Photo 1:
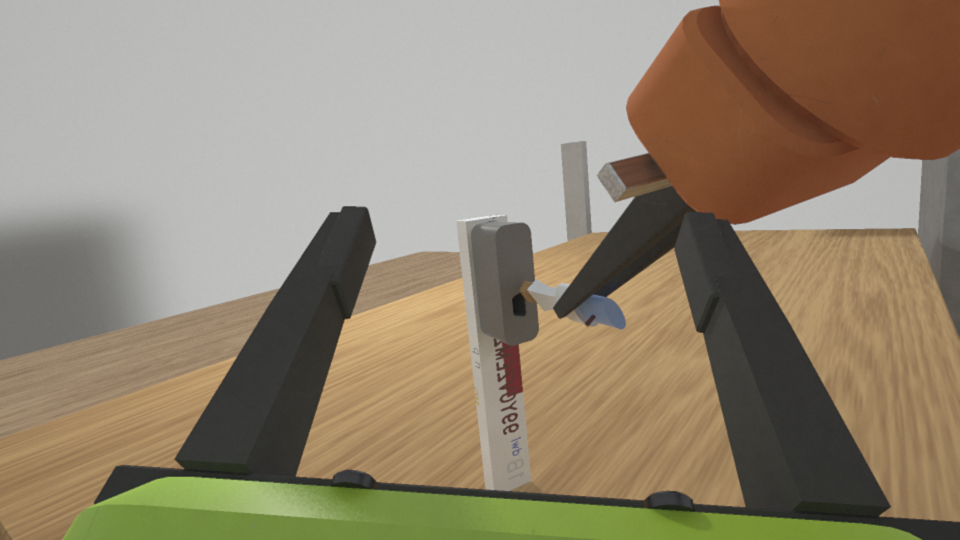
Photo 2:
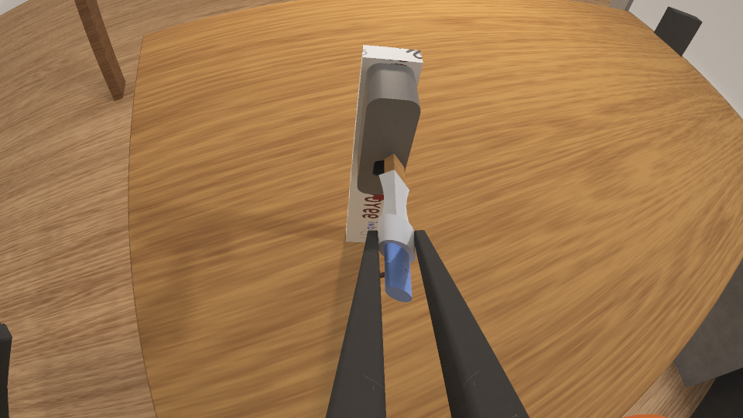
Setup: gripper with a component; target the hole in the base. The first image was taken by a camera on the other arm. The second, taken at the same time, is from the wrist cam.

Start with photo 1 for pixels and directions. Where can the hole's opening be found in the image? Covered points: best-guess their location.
[519, 305]

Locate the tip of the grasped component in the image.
[526, 292]

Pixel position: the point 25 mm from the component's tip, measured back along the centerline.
[554, 298]

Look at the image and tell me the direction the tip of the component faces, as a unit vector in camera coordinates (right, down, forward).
[-0.48, -0.10, 0.87]

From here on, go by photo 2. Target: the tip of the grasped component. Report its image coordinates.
[393, 162]

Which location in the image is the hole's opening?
[381, 168]

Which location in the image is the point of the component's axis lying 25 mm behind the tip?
[395, 204]

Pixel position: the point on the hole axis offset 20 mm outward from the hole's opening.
[382, 201]

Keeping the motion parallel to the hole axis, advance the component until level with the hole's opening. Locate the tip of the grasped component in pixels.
[393, 160]

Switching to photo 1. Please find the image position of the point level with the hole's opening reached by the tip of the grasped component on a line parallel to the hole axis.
[525, 291]

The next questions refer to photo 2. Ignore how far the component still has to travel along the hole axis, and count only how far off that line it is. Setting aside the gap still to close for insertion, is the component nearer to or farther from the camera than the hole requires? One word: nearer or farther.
nearer

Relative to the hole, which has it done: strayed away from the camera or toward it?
toward

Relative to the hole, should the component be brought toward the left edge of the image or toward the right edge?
It should be brought toward the left edge.

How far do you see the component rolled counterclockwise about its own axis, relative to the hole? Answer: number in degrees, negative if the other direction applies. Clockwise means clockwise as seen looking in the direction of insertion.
+34
